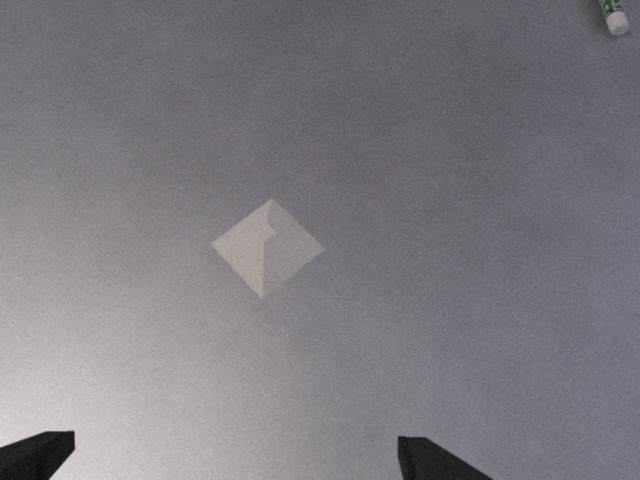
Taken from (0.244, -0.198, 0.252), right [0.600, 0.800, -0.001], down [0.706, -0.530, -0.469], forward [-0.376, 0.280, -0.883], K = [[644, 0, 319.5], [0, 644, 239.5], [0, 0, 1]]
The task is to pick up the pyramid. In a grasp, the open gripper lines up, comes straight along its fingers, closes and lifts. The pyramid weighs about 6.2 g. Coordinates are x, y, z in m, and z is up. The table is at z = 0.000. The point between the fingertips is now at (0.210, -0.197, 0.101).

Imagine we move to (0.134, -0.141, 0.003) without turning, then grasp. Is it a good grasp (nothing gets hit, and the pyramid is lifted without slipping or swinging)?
No
